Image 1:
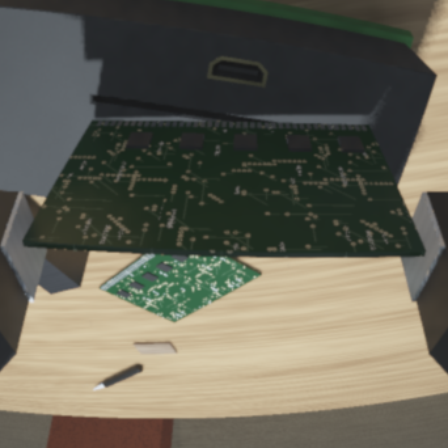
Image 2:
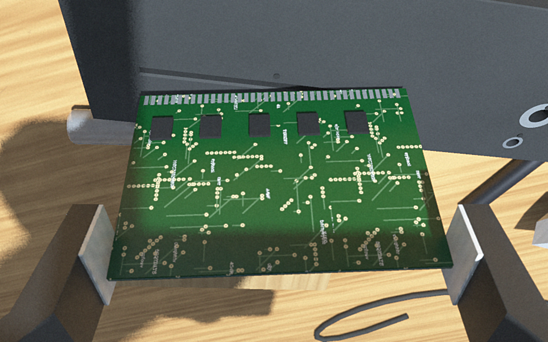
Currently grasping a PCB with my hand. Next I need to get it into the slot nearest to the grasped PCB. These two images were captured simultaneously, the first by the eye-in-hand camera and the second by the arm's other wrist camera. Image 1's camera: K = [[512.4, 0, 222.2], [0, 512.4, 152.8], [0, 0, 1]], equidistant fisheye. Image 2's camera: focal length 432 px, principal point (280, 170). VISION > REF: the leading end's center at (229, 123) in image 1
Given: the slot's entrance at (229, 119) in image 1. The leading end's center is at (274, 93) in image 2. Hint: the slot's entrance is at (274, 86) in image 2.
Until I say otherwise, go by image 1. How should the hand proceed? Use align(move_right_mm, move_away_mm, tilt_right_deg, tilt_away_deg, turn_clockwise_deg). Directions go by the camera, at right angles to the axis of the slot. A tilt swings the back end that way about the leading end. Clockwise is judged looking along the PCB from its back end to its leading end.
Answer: align(-0.1, -0.1, 2, 0, 9)

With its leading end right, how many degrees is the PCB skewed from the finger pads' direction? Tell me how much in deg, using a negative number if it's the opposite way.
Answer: 2.2

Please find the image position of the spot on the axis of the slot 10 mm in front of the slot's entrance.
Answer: (229, 134)

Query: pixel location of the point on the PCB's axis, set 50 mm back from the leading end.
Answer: (222, 230)

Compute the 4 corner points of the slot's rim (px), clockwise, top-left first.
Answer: (96, 96), (357, 136), (356, 142), (96, 102)

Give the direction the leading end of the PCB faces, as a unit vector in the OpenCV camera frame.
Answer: [0.04, -0.48, 0.88]

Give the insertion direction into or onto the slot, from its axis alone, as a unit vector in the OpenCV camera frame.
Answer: [0.01, -0.49, 0.87]

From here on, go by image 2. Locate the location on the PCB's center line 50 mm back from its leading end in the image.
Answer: (280, 244)

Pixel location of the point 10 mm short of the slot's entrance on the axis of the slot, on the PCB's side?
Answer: (274, 110)

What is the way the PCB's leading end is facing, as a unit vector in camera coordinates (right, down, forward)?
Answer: [-0.04, -0.83, 0.55]

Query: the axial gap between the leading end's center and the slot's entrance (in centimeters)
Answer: 0.30 cm

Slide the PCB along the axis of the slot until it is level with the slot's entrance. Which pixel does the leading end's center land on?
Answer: (274, 86)

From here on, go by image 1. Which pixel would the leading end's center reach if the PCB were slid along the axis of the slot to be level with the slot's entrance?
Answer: (229, 119)
